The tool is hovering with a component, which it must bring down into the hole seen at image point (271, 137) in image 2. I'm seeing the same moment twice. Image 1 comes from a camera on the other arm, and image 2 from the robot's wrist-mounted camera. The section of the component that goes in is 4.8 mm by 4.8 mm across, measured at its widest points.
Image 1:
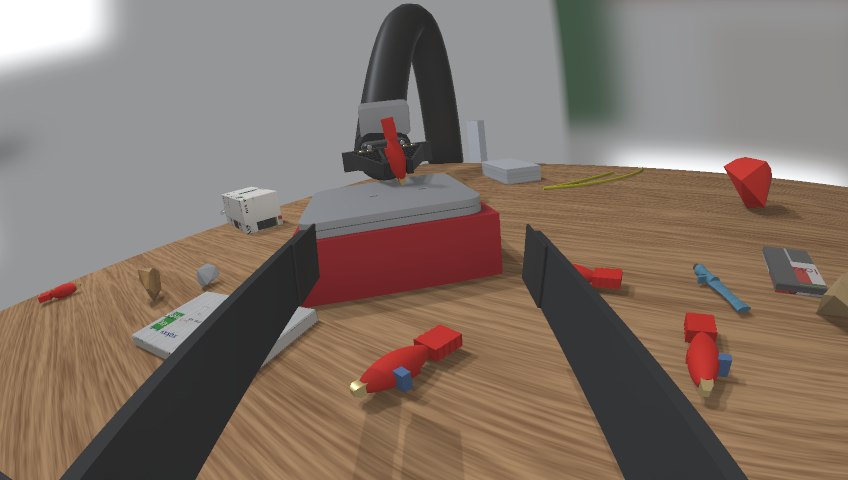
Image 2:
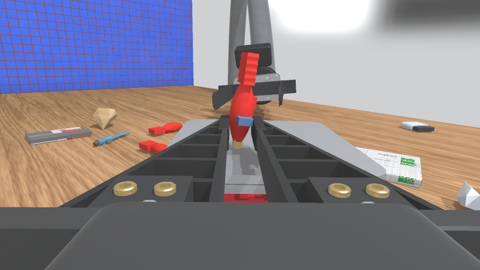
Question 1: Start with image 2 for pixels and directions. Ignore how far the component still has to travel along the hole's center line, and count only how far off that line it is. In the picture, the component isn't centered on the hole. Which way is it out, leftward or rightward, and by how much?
Leftward, 21.2 mm
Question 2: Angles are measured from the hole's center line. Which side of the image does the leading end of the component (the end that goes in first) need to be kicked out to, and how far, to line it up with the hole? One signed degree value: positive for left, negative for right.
-6.4°
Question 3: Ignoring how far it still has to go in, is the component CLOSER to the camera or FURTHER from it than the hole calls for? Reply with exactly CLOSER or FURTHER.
CLOSER
